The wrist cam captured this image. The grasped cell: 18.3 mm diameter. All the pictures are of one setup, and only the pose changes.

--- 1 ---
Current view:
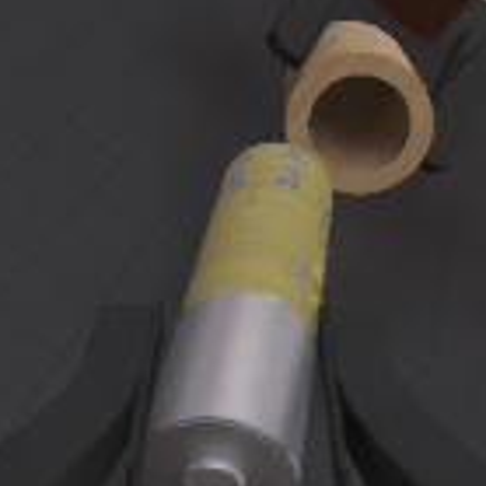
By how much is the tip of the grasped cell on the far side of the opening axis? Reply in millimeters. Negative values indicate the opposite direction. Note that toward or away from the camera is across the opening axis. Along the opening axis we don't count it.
3.7

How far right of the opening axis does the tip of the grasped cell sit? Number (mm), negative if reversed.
-15.8

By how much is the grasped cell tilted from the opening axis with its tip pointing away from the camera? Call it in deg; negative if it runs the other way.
-6.4

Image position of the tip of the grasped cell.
(277,191)

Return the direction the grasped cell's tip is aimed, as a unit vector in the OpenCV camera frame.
[0.14, -0.61, 0.78]

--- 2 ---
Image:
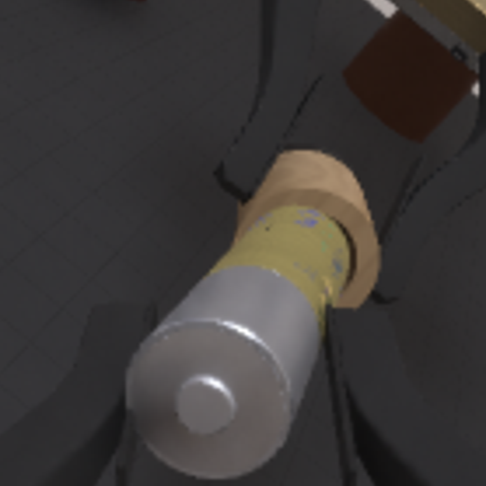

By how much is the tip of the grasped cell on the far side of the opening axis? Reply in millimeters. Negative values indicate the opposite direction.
-4.3

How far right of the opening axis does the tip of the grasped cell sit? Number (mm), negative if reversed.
-1.6

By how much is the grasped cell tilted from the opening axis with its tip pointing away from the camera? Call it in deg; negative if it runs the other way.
6.8

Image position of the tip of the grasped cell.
(296,257)

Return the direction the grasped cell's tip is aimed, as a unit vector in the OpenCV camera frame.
[0.21, -0.31, 0.93]

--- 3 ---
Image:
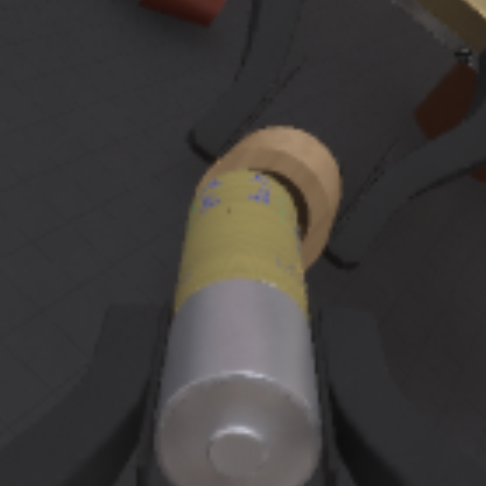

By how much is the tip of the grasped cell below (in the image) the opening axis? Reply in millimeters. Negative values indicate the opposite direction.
-4.6

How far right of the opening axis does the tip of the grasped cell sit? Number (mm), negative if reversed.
0.3

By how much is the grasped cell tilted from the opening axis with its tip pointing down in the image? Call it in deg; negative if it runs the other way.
-7.9

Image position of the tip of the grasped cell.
(242,220)

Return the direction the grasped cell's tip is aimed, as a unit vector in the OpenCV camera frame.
[0.02, -0.48, 0.88]

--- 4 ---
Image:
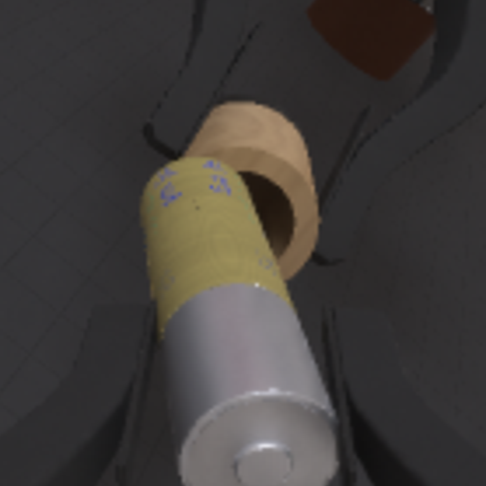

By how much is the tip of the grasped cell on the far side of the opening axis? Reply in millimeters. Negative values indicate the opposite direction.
-2.9

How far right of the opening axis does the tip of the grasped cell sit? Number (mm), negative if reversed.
-7.8

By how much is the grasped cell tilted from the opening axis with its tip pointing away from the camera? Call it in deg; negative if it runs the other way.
-3.5

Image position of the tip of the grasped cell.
(194,206)

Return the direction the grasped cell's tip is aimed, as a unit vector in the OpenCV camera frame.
[-0.15, -0.54, 0.83]

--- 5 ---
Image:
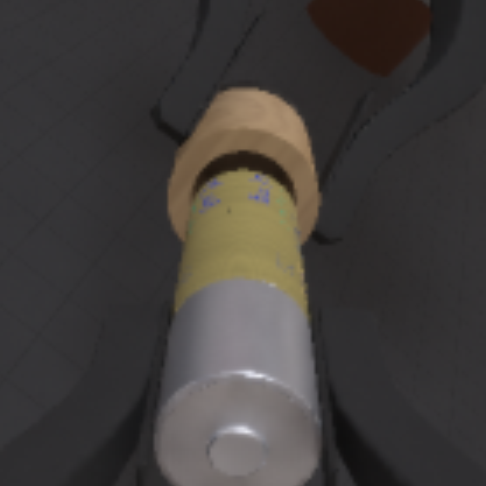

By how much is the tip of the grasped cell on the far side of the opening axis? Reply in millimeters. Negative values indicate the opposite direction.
0.0

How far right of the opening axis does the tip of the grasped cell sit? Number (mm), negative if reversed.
0.0

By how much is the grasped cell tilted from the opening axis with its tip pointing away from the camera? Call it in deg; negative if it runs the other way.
0.0

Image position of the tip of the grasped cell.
(242,220)

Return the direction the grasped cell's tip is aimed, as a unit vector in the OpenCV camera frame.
[0.02, -0.48, 0.88]
